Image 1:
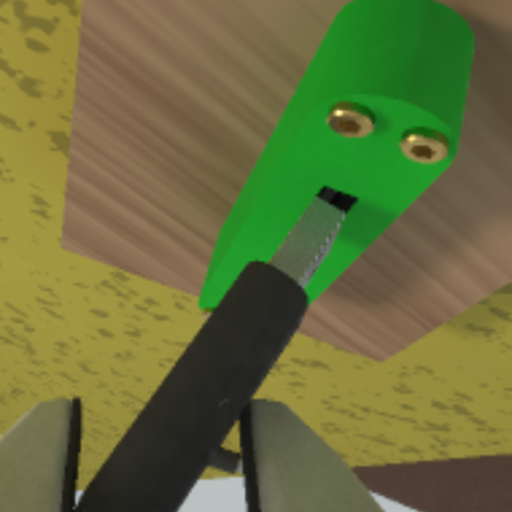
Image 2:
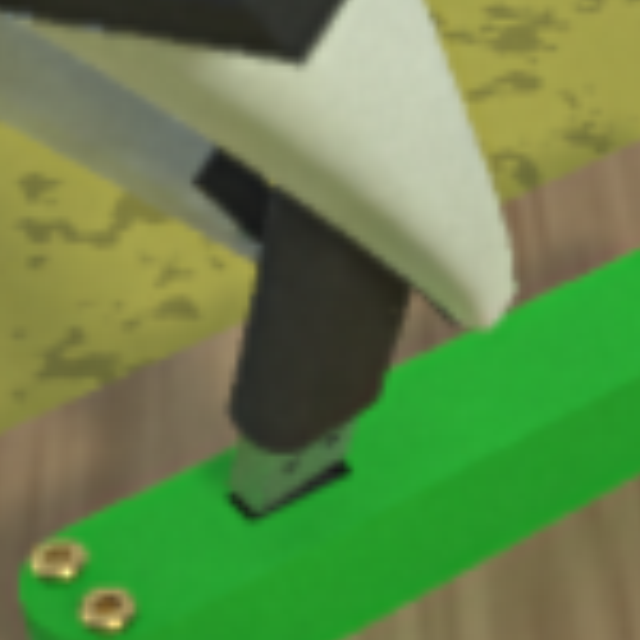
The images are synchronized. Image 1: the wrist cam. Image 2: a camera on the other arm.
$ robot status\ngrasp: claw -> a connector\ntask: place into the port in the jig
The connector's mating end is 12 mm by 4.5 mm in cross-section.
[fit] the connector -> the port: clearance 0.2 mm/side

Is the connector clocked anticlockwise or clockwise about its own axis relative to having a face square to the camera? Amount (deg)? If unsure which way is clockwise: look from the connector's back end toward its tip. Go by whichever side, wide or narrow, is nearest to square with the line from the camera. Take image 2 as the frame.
36° clockwise
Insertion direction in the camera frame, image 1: [0.30, -0.82, 0.48]
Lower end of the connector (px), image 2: [287, 469]
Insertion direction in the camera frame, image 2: [-0.09, 0.69, 0.72]
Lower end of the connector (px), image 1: [323, 223]
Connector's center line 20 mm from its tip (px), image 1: [241, 343]

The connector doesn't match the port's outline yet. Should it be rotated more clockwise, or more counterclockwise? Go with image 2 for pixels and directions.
It should be rotated more clockwise.
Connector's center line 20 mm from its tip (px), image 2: [318, 349]
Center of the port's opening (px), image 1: [326, 210]
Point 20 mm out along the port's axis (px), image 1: [292, 351]
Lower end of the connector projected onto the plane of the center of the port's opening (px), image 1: [326, 210]
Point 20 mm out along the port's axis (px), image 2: [272, 327]

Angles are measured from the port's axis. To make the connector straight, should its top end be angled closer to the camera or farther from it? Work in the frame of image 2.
It should be angled farther from the camera.

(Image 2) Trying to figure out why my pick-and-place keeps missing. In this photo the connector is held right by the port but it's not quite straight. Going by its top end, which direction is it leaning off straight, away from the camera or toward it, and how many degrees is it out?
Toward the camera, 14°
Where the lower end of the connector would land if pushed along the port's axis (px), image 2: [289, 484]
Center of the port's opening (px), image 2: [289, 484]

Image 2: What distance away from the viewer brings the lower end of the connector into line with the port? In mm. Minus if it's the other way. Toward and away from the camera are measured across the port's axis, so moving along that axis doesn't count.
0
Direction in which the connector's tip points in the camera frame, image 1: [0.59, -0.70, 0.41]
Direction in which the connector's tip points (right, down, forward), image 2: [-0.33, 0.50, 0.80]
